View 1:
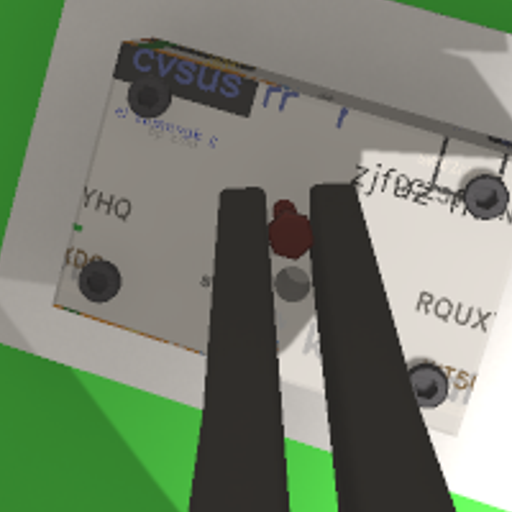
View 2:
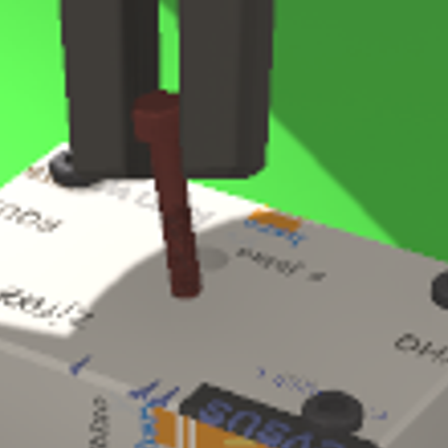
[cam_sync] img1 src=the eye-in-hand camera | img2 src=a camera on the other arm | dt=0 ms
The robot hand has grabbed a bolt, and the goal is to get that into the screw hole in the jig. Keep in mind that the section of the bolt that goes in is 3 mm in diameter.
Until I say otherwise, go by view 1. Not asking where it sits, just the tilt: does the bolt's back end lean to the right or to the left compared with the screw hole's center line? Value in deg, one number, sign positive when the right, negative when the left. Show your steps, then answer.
Tip at (284, 210)
10 mm back along its center line: (287, 223)
If it were straight, that would be at (273, 224)
The difference has a component of 13.4 px to the right
At about 8.68 px/mm, that's 13.4 / 8.68 = 1.5 mm
Its back end leans asin(1.5 / 10) = 9° that way, so its tip points to the left
Answer: 9
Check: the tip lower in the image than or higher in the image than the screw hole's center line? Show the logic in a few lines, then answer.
Tip at (284, 210), screw hole at (292, 284)
Gap along the axis ≈ 2.1 mm
Pushed straight in, it lands at (286, 208)
Its miss has a component of 75.8 px toward the top of the picture
Scale that way ≈ 7.95 px/mm
Offset = 75.8 / 7.95 = 9.5 mm
Answer: higher
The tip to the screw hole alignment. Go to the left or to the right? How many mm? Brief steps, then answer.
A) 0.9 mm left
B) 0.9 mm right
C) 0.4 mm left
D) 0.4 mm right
Tip at (284, 210), screw hole at (292, 284)
Gap along the axis ≈ 2.1 mm
Pushed straight in, it lands at (286, 208)
Its miss has a component of 6.9 px to the left
Scale that way ≈ 8.04 px/mm
Offset = 6.9 / 8.04 = 0.9 mm
Answer: B
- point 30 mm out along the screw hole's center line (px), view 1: (259, 345)
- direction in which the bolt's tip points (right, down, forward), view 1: [0.02, -0.10, 0.99]
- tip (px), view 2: (187, 292)
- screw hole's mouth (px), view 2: (205, 258)
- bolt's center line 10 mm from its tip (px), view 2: (173, 196)
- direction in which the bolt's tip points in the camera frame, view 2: [0.17, 0.81, 0.57]
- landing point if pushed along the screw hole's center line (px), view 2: (186, 311)
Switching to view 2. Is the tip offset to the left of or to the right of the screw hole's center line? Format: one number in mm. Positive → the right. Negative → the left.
-1.6
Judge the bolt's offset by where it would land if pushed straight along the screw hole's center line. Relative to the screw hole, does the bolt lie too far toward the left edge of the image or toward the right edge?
It lies too far toward the left edge.
